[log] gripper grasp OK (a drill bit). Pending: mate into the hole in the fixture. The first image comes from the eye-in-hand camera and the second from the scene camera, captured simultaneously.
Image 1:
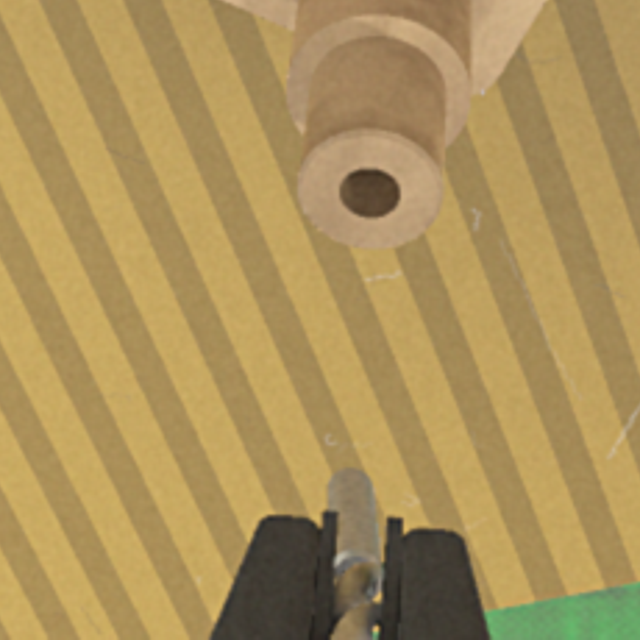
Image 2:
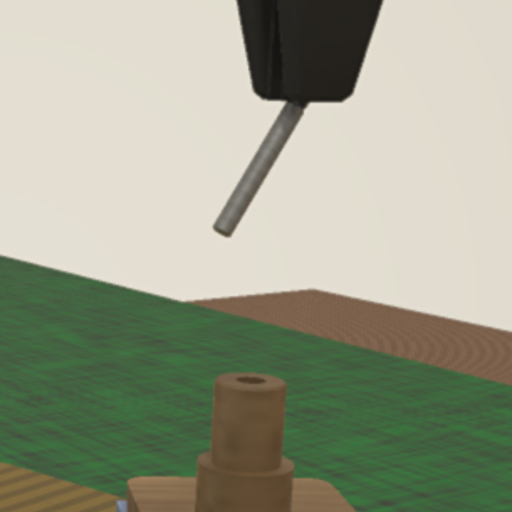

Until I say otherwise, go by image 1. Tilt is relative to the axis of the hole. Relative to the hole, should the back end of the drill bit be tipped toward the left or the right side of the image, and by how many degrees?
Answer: Toward the left side, 2 degrees
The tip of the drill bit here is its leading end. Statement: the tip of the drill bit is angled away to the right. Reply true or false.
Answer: false
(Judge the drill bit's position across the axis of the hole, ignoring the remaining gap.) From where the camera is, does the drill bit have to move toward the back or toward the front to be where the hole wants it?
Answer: front
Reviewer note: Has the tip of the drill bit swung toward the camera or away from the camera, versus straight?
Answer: The tip has swung 32° away from the camera.
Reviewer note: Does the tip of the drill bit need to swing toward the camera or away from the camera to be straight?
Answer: The tip needs to swing 32° toward the camera.
